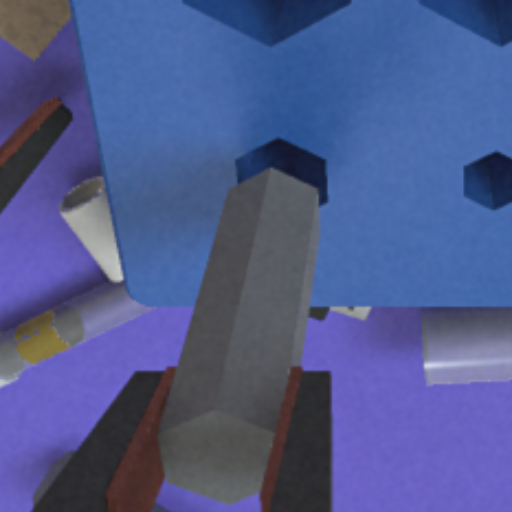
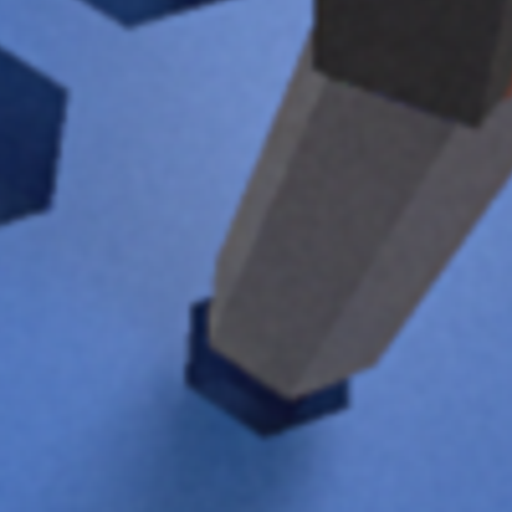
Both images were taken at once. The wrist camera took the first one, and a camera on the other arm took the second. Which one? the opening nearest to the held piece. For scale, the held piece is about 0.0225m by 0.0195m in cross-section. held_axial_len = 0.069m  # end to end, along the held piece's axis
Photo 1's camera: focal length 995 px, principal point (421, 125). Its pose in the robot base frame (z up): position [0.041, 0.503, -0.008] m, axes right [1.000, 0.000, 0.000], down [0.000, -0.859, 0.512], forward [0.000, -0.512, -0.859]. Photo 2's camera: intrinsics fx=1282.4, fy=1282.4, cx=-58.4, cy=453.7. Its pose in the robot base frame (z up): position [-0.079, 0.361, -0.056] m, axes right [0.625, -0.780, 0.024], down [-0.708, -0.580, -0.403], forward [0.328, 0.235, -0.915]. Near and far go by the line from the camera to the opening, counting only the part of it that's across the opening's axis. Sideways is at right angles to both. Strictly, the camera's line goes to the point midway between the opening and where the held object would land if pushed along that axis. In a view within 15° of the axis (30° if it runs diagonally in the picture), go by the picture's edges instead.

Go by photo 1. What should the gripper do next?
It's lined up and straight, so guide it straight in.
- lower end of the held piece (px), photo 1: (275, 210)
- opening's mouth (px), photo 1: (282, 181)
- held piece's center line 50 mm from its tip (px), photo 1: (239, 374)
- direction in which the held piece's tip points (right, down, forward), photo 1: [0.00, -0.51, 0.86]
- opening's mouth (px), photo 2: (268, 355)
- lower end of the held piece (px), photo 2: (293, 314)
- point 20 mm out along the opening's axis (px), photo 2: (314, 270)
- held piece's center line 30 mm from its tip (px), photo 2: (378, 159)
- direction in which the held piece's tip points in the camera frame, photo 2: [-0.03, 0.40, 0.91]
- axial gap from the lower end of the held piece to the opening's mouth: 10.9 mm
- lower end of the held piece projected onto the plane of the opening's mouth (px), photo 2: (269, 357)
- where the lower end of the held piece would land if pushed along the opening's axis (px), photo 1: (281, 182)
